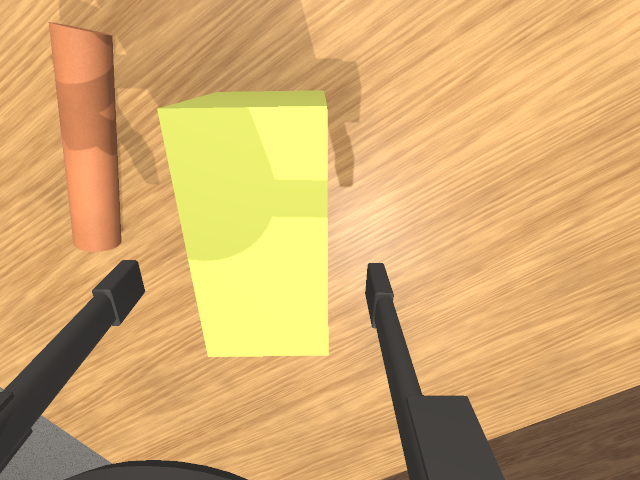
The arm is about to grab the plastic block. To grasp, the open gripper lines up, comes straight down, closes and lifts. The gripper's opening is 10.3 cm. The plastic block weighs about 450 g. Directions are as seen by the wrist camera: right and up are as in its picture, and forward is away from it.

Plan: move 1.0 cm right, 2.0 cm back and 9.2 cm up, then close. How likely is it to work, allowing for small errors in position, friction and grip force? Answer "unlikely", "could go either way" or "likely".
unlikely

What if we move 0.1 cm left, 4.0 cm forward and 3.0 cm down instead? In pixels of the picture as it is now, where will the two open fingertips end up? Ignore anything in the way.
[176, 322] and [356, 323]

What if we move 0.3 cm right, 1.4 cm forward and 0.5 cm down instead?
[162, 282] and [368, 284]

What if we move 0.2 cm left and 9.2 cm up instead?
[137, 75] and [361, 79]
